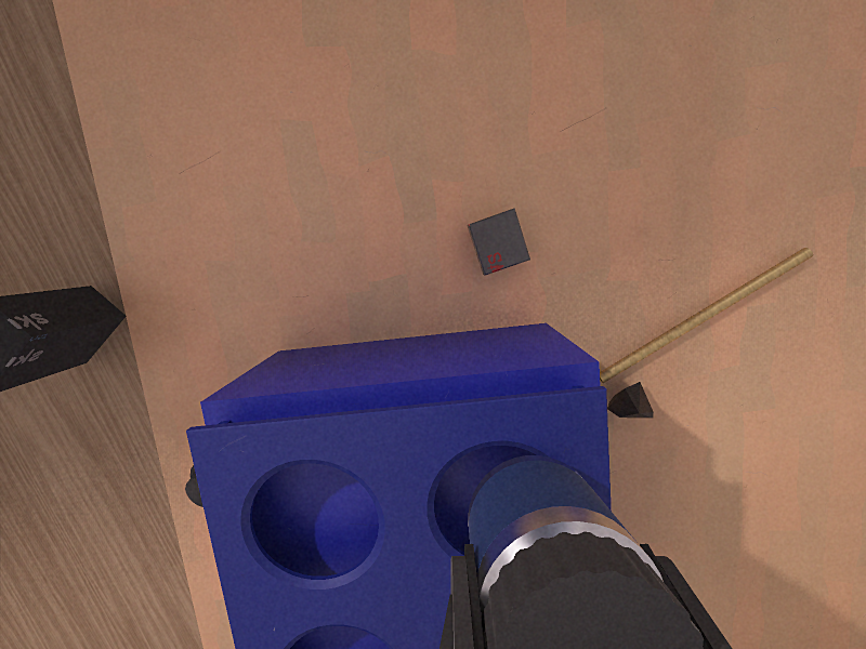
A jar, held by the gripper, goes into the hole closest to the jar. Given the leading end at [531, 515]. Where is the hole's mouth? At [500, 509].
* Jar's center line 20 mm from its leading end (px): [548, 555]
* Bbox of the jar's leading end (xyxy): [475, 460, 588, 570]
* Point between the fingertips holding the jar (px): [553, 566]
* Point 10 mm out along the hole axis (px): [505, 531]
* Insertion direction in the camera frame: [0.01, -0.19, 0.98]
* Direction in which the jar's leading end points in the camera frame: [0.03, -0.04, 1.00]
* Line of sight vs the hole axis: 32.8°
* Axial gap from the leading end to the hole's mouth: 0.0049 m
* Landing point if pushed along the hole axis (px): [528, 505]
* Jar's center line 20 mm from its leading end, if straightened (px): [549, 567]

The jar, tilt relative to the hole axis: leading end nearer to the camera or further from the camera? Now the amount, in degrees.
8.6° further

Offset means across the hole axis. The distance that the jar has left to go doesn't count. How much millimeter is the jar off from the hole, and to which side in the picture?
7.8 mm to the right

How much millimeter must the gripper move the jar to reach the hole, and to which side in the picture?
7.8 mm to the left
